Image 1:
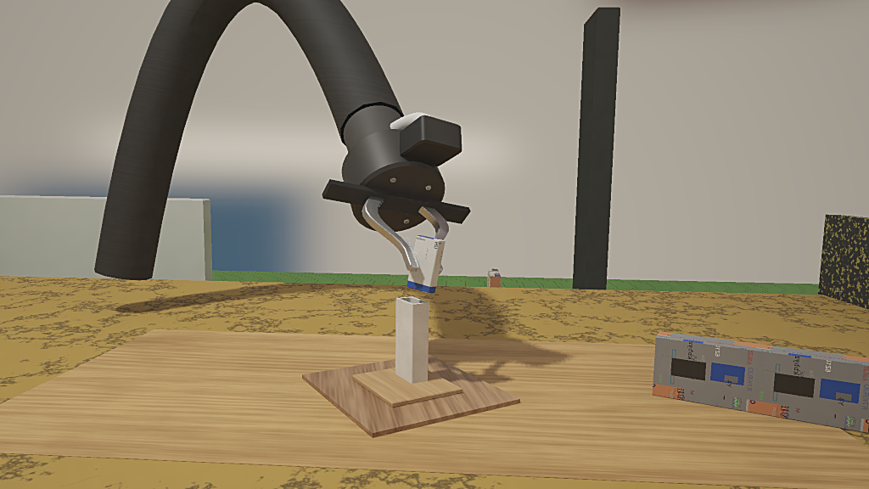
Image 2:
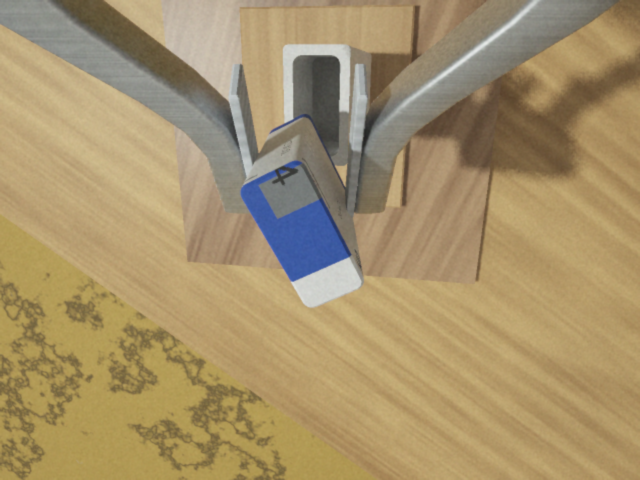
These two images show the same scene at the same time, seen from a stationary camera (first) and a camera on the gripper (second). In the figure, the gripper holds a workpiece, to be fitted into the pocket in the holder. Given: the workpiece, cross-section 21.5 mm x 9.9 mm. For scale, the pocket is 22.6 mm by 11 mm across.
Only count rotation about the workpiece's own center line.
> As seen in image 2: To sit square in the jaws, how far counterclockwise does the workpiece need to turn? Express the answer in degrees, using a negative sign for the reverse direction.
-26
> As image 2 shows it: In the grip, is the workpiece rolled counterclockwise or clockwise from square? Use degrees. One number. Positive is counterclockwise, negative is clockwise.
+26
